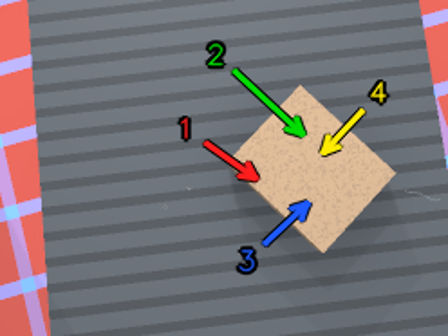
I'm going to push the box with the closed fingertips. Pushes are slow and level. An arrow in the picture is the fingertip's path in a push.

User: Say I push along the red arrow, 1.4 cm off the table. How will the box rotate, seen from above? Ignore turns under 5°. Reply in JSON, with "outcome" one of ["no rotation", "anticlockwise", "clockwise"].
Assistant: {"outcome": "anticlockwise"}
